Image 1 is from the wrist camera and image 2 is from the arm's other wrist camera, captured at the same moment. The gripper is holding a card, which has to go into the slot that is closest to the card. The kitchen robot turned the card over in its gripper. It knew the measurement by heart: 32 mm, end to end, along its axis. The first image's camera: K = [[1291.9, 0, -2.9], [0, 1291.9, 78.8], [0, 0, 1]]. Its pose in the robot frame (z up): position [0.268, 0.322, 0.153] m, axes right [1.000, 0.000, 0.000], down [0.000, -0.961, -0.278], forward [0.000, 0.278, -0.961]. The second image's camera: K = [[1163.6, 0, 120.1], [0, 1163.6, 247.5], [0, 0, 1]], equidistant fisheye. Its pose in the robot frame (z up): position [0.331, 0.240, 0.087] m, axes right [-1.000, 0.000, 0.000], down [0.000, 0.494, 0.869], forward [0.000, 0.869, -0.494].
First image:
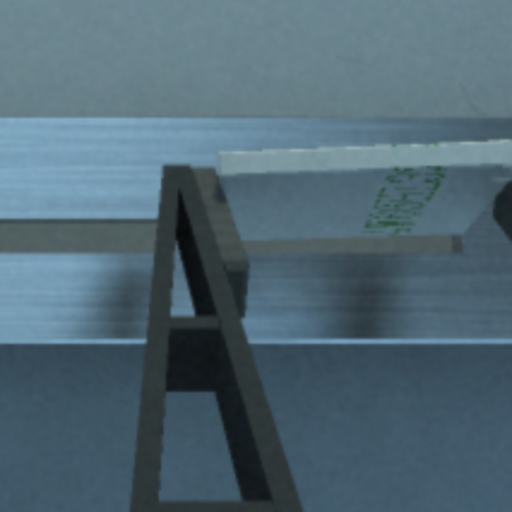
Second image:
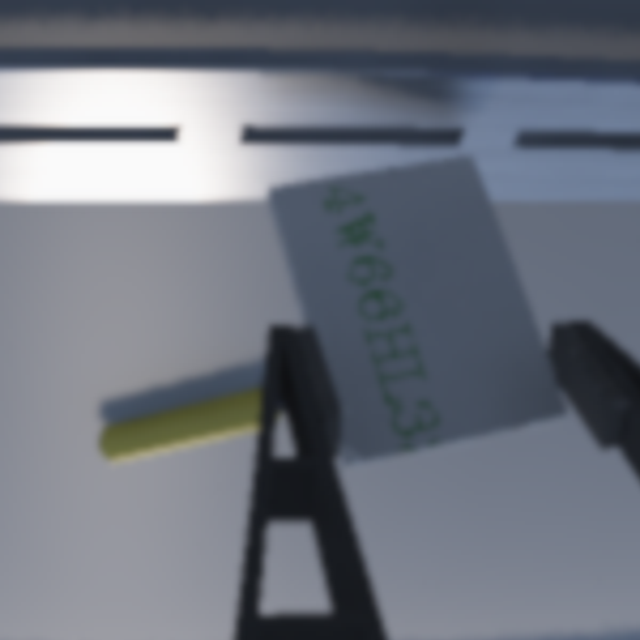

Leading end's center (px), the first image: (341, 227)
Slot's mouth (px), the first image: (343, 236)
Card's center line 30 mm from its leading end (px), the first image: (364, 163)
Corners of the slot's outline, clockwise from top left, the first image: (223, 218), (459, 218), (463, 253), (225, 253)
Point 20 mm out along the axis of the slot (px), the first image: (397, 201)
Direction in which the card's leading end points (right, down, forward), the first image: [0.19, 0.29, 0.94]
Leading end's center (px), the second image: (371, 174)
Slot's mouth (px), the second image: (353, 135)
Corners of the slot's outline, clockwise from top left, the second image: (241, 124), (466, 127), (458, 147), (238, 144)
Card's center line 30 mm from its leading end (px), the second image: (453, 425)
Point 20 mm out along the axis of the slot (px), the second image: (372, 294)
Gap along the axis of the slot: 5.1 mm
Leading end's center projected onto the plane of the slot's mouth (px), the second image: (365, 136)
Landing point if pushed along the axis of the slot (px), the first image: (329, 235)

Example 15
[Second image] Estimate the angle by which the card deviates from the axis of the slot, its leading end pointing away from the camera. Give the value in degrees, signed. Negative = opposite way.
-3

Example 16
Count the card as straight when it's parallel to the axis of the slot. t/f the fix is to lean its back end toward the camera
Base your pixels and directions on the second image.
true

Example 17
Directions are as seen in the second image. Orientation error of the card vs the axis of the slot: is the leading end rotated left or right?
Left

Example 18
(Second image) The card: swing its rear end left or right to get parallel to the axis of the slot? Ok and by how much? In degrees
Left, 10°
